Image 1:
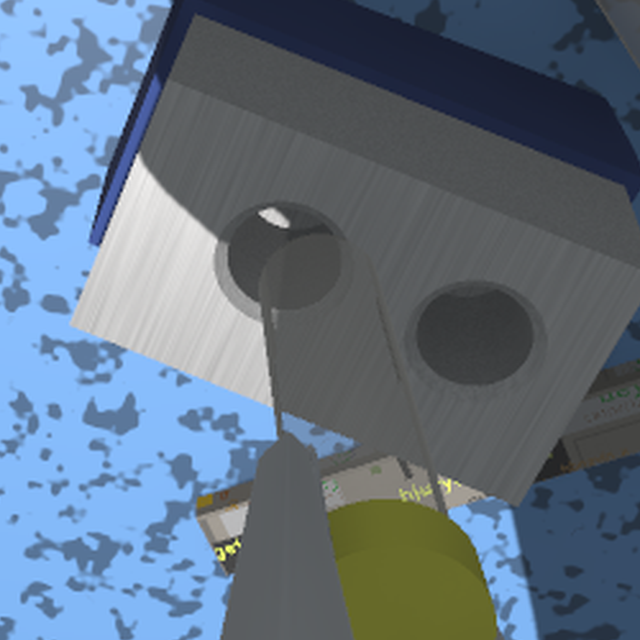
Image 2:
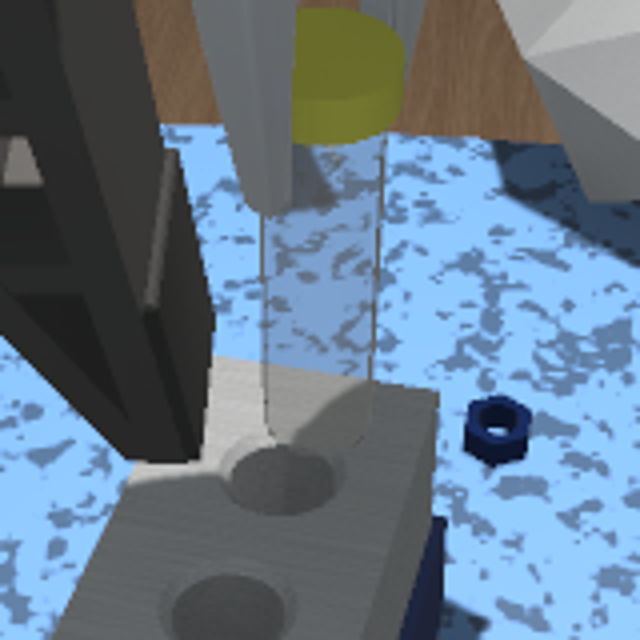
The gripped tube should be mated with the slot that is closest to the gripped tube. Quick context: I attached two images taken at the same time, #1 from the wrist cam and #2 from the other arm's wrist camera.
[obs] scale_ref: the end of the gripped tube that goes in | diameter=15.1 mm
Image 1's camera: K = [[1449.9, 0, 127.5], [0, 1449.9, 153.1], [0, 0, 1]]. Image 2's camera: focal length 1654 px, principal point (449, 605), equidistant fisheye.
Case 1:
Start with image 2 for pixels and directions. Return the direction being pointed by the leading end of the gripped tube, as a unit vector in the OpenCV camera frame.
[-0.07, 0.57, 0.82]

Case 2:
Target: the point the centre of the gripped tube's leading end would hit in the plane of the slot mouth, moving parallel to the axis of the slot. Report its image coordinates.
(317, 492)

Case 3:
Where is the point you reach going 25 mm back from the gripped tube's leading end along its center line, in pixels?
(319, 292)

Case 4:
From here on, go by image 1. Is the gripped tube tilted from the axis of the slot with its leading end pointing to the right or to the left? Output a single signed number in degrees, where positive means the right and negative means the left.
-8

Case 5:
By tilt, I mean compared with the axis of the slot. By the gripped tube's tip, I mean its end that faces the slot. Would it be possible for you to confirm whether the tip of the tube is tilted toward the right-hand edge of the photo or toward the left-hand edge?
It is tilted toward the left-hand edge.

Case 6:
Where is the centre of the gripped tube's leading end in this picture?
(317, 284)

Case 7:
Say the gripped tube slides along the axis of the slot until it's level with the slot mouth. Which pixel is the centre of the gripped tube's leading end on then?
(322, 236)

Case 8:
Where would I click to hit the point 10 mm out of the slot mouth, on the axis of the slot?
(278, 299)

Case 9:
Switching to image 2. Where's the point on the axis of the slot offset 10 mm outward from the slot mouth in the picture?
(280, 420)

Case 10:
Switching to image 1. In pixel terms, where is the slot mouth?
(283, 265)

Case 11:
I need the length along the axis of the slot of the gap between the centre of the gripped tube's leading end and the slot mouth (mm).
14.1

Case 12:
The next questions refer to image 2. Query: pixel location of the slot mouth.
(281, 471)

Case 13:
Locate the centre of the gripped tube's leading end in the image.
(317, 419)

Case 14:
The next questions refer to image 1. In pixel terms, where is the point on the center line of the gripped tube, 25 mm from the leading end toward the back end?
(340, 391)

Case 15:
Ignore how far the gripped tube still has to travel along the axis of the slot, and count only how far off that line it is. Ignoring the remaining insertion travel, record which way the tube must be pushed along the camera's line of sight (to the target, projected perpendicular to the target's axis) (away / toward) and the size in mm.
Away, 5.2 mm

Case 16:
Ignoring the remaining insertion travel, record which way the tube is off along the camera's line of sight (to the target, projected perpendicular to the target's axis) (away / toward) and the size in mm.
Toward, 5.2 mm

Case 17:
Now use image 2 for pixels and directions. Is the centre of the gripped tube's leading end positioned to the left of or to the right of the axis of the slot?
Right

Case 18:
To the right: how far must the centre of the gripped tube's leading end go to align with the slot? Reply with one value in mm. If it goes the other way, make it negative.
-5.2

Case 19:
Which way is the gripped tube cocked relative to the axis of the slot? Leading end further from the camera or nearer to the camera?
Further

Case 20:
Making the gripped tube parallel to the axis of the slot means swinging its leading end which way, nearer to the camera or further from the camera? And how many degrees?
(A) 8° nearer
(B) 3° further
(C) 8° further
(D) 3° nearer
A
